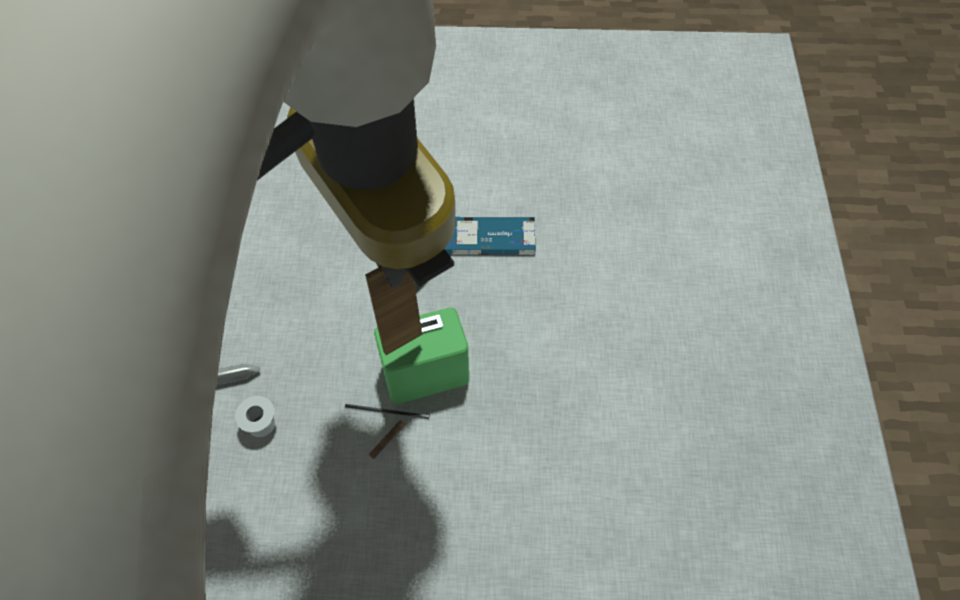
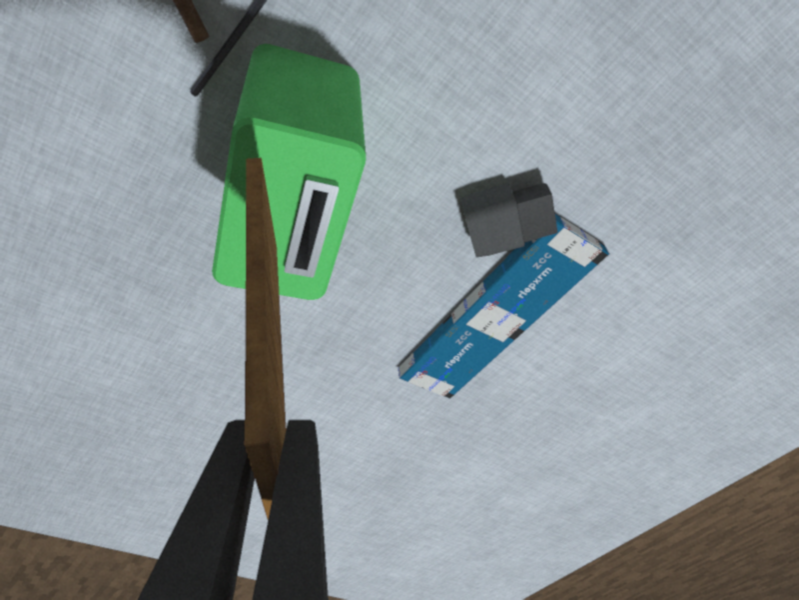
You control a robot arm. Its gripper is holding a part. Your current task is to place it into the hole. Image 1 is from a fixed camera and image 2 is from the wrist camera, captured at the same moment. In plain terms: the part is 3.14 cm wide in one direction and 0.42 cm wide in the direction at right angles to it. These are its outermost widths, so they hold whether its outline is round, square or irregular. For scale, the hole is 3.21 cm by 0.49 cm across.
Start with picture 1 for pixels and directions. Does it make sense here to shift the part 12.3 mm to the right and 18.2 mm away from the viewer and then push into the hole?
No. Swing the part's tail end 6° toward the viewer, pivoting on its tip. Turn it 17° clockwise, as seen from its tail end. Then make that move, and slide it straight in.
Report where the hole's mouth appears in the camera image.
(417, 326)
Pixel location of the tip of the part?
(403, 343)
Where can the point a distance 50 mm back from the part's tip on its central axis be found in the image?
(395, 303)
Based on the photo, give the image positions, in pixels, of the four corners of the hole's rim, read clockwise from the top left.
(395, 329), (436, 318), (438, 323), (397, 335)
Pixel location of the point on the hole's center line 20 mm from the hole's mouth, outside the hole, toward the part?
(415, 313)
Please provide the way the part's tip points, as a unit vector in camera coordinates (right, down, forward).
[0.03, 0.59, 0.81]
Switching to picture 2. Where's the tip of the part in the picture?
(262, 205)
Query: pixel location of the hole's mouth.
(310, 232)
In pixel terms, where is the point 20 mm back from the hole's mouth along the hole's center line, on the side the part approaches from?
(308, 270)
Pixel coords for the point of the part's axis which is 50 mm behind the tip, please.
(265, 328)
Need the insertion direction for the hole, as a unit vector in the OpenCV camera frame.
[-0.08, -0.67, 0.74]
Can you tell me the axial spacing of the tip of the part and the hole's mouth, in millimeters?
11.6 mm
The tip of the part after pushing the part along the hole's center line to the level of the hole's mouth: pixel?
(265, 184)
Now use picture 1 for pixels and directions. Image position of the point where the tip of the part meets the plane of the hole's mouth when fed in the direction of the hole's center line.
(404, 350)
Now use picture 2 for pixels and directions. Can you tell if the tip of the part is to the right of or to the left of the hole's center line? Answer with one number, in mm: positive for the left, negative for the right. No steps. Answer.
15.1
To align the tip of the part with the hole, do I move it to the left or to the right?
right
